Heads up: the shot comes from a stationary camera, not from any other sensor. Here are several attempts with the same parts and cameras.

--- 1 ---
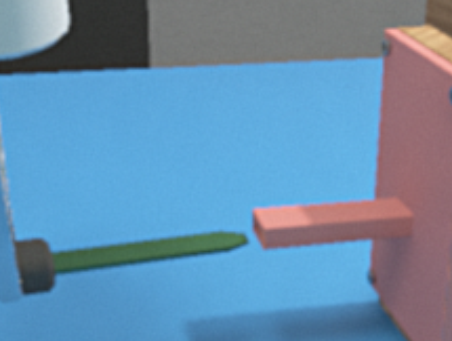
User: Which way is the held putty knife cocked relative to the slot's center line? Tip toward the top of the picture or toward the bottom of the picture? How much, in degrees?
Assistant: up, 2°
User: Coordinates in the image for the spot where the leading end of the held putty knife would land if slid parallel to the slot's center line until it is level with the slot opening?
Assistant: (256,237)
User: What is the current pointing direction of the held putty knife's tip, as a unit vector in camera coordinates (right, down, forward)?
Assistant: [0.90, -0.12, 0.41]
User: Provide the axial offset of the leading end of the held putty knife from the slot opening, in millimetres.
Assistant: 3.5 mm

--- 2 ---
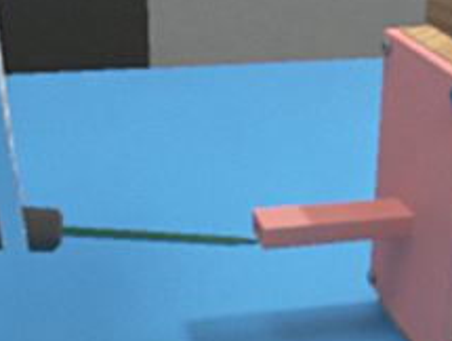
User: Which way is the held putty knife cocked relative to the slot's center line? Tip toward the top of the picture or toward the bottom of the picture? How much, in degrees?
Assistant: down, 8°
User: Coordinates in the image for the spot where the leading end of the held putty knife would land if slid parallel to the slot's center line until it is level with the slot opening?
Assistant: (257,242)
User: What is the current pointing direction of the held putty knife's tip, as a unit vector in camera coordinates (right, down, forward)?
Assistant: [0.92, 0.06, 0.39]
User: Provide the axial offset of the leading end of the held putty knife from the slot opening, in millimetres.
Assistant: 0.4 mm

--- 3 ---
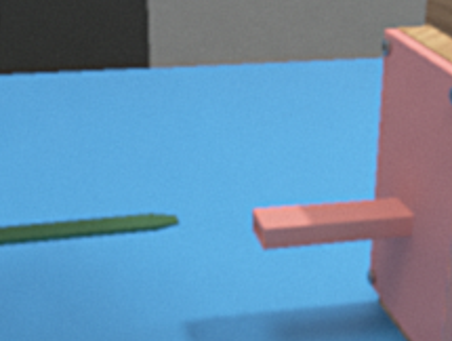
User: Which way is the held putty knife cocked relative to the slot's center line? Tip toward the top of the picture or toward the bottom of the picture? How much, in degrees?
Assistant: up, 1°
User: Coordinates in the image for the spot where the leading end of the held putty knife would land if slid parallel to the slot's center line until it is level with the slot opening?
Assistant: (253,213)
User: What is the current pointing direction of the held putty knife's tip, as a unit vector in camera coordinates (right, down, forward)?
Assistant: [0.93, -0.09, 0.36]
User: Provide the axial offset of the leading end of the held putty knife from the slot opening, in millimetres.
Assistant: 26.7 mm
